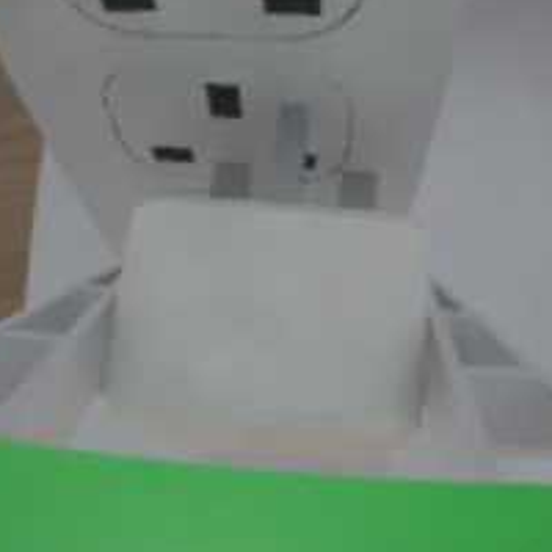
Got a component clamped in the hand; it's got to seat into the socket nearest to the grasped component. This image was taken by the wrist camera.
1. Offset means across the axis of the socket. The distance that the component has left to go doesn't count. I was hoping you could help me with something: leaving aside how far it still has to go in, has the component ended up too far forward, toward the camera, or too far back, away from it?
forward

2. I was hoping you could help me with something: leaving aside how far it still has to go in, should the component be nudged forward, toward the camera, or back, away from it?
back

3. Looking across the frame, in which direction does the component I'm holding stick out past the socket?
To the right.

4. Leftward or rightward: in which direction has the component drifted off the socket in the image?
Rightward
